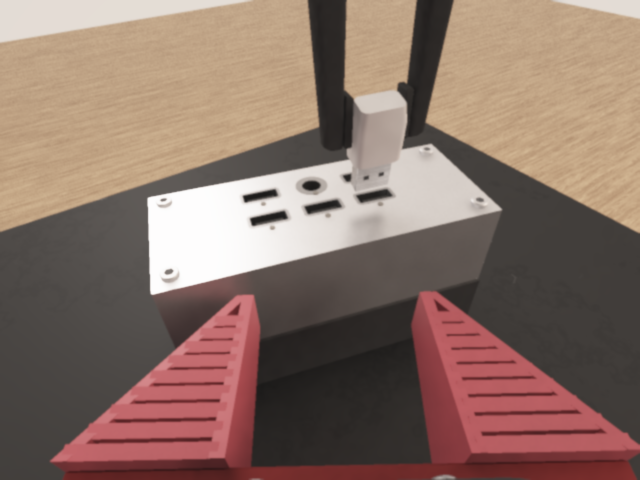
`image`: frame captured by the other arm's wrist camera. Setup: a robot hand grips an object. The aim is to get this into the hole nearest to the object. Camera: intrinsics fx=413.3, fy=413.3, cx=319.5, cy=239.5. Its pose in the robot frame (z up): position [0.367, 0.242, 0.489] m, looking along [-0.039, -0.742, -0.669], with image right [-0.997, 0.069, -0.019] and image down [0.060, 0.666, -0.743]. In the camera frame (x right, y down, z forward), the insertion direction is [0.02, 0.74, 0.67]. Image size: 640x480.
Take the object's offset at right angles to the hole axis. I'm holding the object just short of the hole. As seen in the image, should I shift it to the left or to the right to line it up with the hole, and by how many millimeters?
To the right, 2.0 mm

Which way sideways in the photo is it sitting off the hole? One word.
left

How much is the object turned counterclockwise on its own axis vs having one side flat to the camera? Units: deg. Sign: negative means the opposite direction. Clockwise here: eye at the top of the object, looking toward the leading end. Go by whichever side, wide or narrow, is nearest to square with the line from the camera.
27.8

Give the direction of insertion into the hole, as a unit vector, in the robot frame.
[0.00, 0.00, -1.00]

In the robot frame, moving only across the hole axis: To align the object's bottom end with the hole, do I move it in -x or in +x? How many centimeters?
-x, 0.28 cm

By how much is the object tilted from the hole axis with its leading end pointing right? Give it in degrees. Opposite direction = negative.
-2.5

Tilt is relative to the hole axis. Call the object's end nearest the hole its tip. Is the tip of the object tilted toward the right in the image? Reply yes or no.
no

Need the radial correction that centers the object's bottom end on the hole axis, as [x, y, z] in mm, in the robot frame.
[-2.8, -3.6, 0.0]

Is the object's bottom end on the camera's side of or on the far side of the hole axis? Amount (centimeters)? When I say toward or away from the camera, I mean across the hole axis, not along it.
camera's side, 0.41 cm

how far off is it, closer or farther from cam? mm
closer, 4.1 mm

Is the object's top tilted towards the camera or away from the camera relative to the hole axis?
towards
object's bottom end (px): [369, 184]
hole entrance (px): [374, 195]
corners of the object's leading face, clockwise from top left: [350, 183], [383, 175], [388, 184], [355, 192]
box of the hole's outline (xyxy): [355, 188, 393, 203]
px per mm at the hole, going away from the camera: 1.6
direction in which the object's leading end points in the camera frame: [0.00, 0.61, 0.79]
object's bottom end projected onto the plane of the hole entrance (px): [368, 202]
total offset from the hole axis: 0.46 cm
